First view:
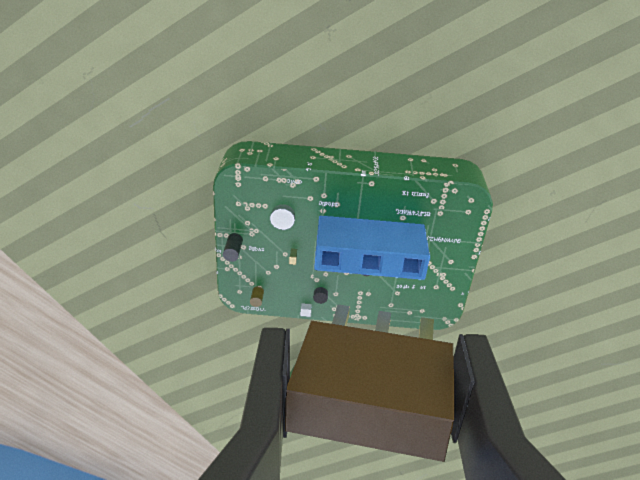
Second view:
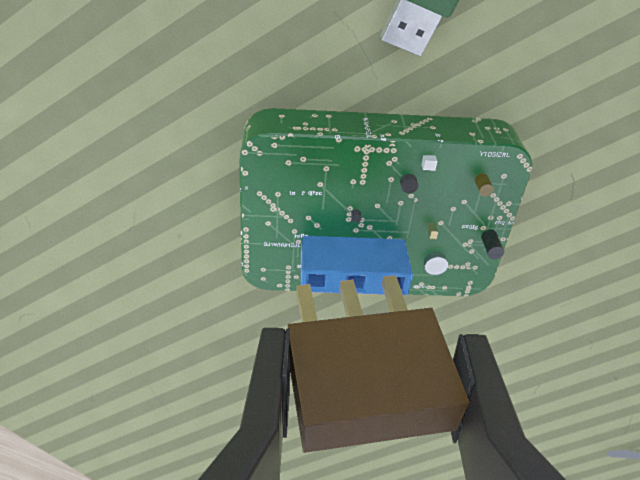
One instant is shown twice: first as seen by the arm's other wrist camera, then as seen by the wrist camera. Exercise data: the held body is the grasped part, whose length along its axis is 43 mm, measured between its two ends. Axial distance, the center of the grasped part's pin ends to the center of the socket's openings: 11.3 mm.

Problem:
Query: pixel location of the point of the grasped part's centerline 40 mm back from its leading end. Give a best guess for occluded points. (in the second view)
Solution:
(382, 417)

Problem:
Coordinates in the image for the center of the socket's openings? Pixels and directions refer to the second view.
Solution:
(356, 283)

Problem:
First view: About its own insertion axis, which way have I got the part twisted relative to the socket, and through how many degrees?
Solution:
Counterclockwise, through 2.1 degrees.

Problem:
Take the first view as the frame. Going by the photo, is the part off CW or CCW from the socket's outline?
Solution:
It's off 2.1° CCW.

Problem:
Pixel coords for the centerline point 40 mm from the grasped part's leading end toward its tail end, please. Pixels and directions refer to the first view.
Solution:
(366, 417)

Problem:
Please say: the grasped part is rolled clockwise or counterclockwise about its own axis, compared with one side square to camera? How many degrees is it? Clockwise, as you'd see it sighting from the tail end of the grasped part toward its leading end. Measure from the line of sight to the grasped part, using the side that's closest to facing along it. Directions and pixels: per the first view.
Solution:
Counterclockwise, 2.3°

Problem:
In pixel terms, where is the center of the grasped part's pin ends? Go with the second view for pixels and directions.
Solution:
(346, 284)

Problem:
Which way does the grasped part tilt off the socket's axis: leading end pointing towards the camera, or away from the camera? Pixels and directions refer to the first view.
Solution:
Away

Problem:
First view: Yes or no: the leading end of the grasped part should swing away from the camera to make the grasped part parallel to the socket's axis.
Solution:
No

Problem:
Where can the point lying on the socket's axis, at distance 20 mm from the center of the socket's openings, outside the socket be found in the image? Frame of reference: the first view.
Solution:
(372, 309)

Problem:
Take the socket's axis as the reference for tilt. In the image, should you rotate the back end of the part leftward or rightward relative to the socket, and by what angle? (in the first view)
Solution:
Rightward, 7.7°

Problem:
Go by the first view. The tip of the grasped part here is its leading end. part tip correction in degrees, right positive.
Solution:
-7.7

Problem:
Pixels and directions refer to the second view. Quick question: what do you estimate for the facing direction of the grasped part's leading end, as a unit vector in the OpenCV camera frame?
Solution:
[-0.16, -0.71, 0.68]

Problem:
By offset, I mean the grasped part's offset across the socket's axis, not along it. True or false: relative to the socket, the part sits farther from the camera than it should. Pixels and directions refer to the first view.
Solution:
True

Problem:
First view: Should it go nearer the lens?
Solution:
Yes

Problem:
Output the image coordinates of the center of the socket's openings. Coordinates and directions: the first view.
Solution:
(371, 263)

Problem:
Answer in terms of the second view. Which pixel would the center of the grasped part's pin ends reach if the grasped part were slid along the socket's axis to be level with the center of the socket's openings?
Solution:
(343, 257)

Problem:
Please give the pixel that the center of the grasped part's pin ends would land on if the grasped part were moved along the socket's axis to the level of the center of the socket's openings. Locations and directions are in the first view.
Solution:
(383, 291)

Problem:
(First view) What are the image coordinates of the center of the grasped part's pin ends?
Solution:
(384, 316)

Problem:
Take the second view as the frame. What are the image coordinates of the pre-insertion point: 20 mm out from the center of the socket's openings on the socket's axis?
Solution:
(361, 333)

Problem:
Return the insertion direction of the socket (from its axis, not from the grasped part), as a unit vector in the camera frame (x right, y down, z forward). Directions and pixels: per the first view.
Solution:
[0.06, -0.58, 0.81]

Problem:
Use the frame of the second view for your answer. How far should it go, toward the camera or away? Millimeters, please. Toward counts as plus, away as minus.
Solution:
-11 mm

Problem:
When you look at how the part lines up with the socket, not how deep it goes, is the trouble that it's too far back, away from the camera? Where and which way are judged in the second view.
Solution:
No
